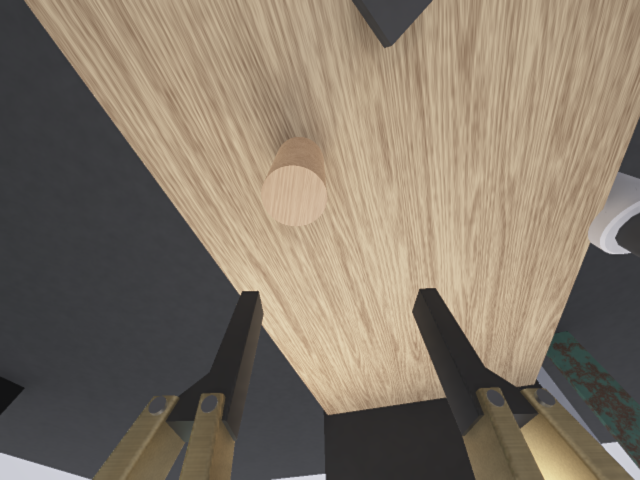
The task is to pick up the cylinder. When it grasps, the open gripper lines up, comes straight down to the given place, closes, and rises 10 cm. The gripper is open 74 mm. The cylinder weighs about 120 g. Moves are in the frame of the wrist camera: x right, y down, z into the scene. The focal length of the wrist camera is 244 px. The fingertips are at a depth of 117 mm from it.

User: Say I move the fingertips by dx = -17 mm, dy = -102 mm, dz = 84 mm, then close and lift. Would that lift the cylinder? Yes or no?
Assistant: No

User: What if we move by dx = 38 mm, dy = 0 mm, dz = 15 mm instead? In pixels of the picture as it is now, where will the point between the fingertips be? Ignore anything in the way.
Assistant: [406, 294]

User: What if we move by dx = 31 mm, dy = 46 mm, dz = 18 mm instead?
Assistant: [392, 376]

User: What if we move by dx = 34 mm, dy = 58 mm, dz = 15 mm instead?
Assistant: [399, 402]

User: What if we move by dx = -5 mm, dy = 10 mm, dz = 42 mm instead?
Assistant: [326, 301]

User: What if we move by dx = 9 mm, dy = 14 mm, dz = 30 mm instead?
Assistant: [349, 312]

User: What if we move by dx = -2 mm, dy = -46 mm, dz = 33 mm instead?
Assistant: [331, 213]

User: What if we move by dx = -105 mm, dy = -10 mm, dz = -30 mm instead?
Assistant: [51, 296]

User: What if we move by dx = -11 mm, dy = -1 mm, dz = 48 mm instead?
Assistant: [316, 282]
